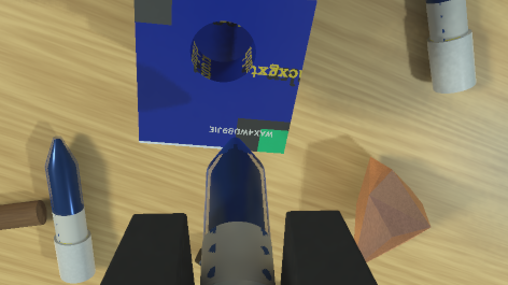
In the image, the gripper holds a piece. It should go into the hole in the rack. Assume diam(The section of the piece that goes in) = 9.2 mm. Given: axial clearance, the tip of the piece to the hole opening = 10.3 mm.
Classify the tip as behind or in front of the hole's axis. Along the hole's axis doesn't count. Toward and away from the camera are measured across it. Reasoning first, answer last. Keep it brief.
Tip at (235, 142), hole at (223, 53)
Gap along the axis ≈ 10.3 mm
Pushed straight in, it lands at (234, 109)
Its miss has a component of 56.1 px away from the viewer
Scale that way ≈ 4.99 px/mm
Offset = 56.1 / 4.99 = 11.2 mm
Final answer: Behind

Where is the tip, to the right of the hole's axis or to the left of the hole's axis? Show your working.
Tip at (235, 142), hole at (223, 53)
Gap along the axis ≈ 10.3 mm
Pushed straight in, it lands at (234, 109)
Its miss has a component of 11.2 px to the right
Scale that way ≈ 5.62 px/mm
Offset = 11.2 / 5.62 = 2.0 mm
Final answer: Right
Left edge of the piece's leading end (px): (228, 142)
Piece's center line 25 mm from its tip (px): (237, 257)
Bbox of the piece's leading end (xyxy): [228, 137, 241, 148]
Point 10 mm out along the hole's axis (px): (222, 82)
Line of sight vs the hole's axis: 26°
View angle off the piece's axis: 37°
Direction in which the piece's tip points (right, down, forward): [-0.01, -0.67, 0.74]
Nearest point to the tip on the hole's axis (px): (222, 84)
